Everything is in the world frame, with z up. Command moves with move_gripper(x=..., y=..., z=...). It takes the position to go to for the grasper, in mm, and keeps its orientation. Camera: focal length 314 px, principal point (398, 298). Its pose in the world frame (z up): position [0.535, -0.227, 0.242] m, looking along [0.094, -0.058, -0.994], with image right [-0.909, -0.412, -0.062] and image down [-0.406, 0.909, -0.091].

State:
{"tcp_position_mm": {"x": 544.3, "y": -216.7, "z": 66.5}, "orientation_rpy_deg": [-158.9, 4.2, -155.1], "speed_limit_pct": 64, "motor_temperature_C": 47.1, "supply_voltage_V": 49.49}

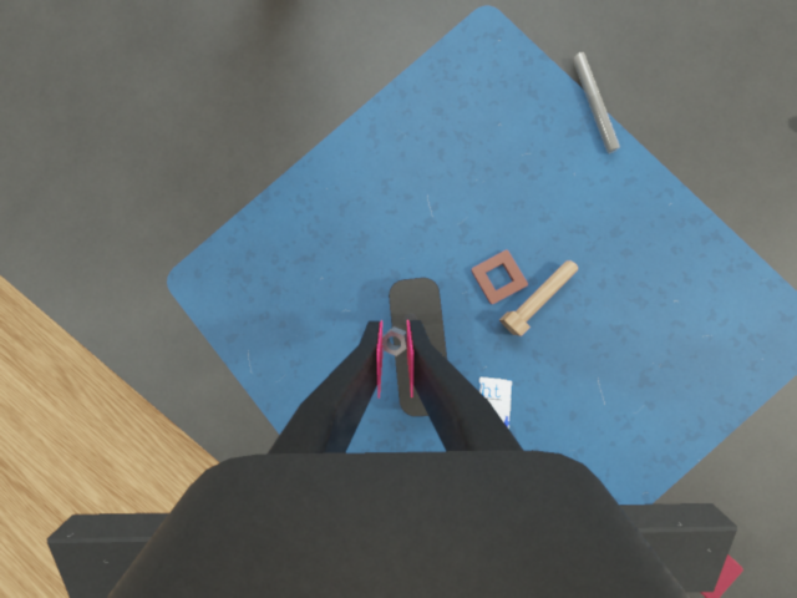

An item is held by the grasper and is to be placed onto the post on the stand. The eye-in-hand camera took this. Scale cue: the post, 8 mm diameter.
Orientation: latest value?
[-158.9, 4.2, -155.1]
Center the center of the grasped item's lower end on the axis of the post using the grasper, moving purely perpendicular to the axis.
move_gripper(x=542.0, y=-230.0, z=66.5)
